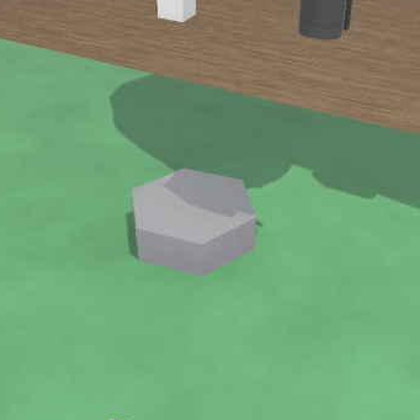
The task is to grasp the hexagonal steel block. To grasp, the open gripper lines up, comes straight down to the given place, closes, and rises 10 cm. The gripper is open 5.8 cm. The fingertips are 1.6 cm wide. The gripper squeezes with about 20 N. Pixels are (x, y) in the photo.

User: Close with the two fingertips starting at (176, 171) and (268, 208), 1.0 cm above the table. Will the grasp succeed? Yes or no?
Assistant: No
